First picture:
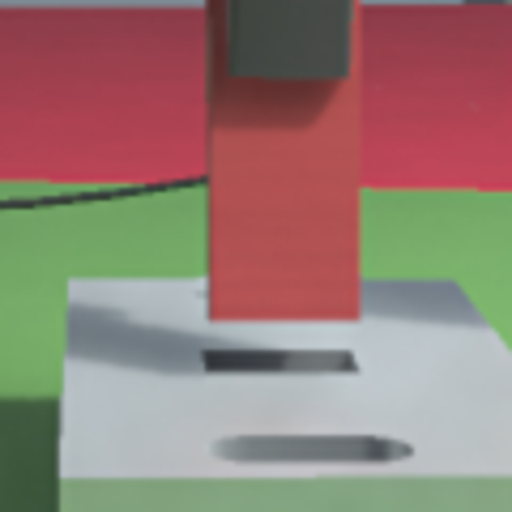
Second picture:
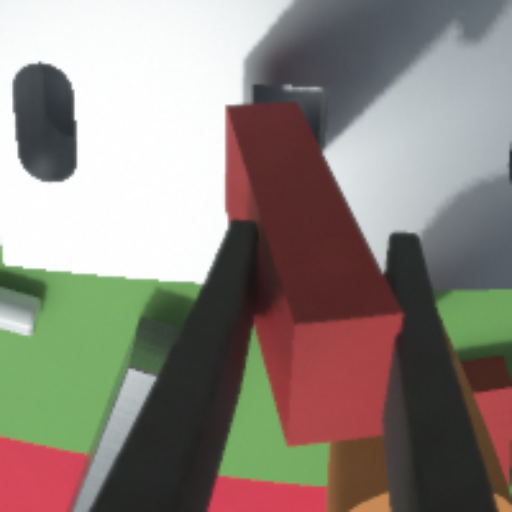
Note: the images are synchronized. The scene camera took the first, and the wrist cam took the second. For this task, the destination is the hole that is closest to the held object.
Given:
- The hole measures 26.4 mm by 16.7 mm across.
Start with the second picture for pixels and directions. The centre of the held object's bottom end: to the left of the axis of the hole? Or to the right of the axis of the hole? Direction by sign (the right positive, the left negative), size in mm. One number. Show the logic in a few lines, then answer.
Tip at (259, 155), hole at (287, 140)
Gap along the axis ≈ 8.4 mm
Pushed straight in, it lands at (261, 138)
Its miss has a component of 26.5 px to the left
Scale that way ≈ 4.47 px/mm
Offset = 26.5 / 4.47 = 5.9 mm
Answer: -5.9
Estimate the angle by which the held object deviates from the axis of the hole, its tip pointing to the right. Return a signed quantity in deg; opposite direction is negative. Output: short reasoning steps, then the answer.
Tip at (259, 155)
50 mm back along its center line: (310, 296)
If it were straight, that would be at (249, 299)
The difference has a component of 61.1 px to the right
At about 6.15 px/mm, that's 61.1 / 6.15 = 9.9 mm
Its tail end leans asin(9.9 / 50) = 11° that way, so its tip points to the left
Answer: -11
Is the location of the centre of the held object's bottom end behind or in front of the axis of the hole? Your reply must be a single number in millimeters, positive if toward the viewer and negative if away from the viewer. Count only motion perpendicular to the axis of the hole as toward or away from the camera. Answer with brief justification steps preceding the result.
The second picture: tip at (259, 155), hole at (287, 140)
The first picture: tip at (282, 320), hole at (279, 360)
Let g be the gap along the axis, d the offset away from the second picture's camera, and s the offset to the right in the second picture
s ≈ -5.9 mm
In the second picture it looks 3.5 mm out along the axis: 0.46 g + 0.89 d + 0.03 s = 3.5
In the first picture it looks 6.8 mm out along the axis: 0.97 g + 0.02 d + 0.23 s = 6.8
Solving: g = 8.4 mm, d = -0.2 mm
Answer: 0.2
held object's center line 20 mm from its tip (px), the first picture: (282, 201)
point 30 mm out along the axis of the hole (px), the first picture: (283, 187)
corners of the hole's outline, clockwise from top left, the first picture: (201, 349), (350, 349), (361, 372), (205, 372)
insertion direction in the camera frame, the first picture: [-0.01, 0.96, 0.28]
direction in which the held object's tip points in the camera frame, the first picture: [0.01, 1.00, 0.09]
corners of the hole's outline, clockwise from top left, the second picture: (252, 84), (328, 88), (321, 192), (248, 188)
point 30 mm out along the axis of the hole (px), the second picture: (286, 210)
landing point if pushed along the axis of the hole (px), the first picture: (281, 369)
